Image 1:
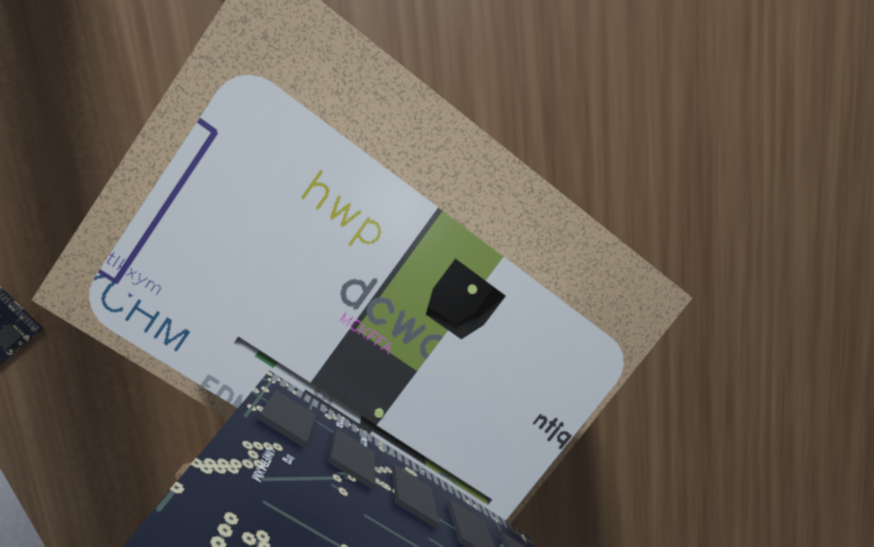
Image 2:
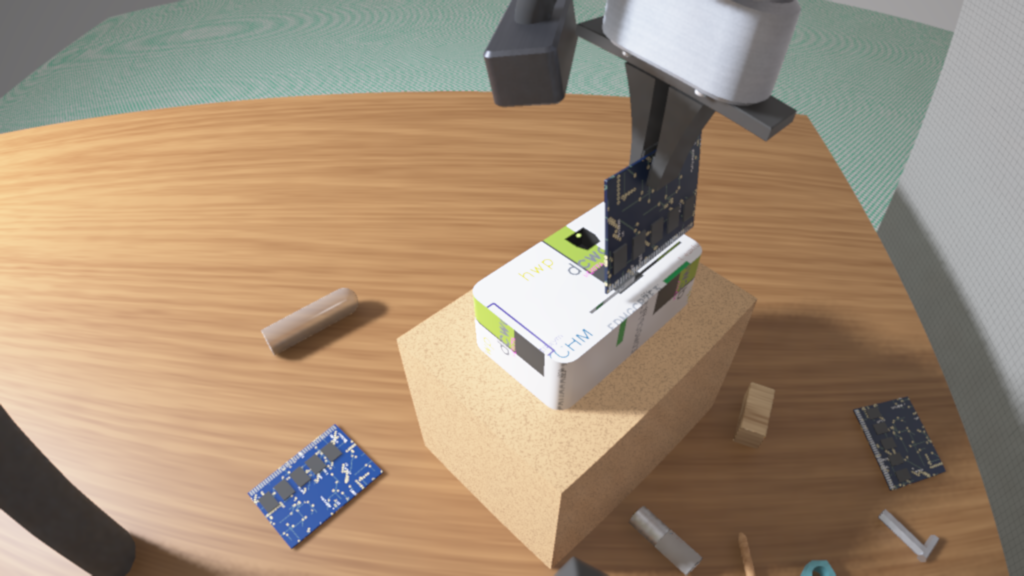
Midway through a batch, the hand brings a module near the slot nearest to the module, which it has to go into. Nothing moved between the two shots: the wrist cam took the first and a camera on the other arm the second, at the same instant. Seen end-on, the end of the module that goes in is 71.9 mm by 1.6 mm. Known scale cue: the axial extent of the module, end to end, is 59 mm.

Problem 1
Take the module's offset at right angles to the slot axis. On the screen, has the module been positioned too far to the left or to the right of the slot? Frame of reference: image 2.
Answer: It has been positioned too far to the right.

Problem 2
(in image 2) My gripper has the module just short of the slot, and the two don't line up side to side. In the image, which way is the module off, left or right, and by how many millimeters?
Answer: Right, 4.9 mm

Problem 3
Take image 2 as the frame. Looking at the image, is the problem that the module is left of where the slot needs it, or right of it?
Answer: It's right of it.

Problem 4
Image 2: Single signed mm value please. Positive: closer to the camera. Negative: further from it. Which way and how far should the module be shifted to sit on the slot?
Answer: 8.5

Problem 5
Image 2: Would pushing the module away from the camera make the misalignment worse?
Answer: Yes

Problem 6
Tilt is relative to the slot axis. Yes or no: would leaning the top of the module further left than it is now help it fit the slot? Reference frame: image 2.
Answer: no

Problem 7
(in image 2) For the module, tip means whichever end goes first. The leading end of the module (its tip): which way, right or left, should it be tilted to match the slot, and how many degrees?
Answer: Left, 6°

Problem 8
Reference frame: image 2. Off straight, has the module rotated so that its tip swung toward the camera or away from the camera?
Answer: Toward the camera

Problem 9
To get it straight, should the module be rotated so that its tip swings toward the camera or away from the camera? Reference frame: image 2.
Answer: Away from the camera
